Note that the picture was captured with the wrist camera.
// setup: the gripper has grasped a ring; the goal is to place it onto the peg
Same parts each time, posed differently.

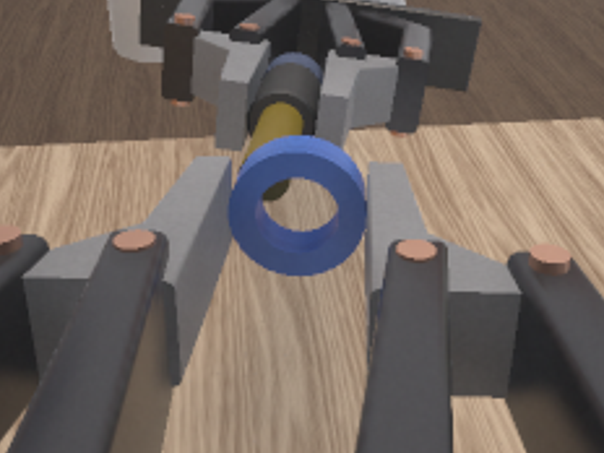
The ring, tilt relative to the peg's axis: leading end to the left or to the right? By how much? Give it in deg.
Left, 0.3 degrees
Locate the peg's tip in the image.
[264, 178]

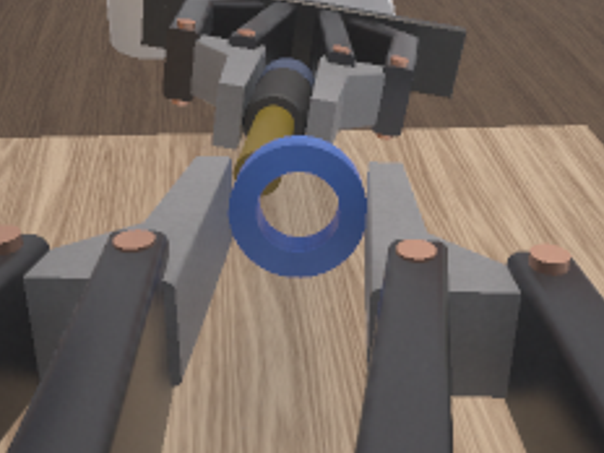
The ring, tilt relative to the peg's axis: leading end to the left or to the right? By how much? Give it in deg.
Left, 1.2 degrees
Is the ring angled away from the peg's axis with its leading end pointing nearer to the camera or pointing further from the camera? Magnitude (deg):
Further, 9.8 degrees
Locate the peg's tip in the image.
[257, 174]
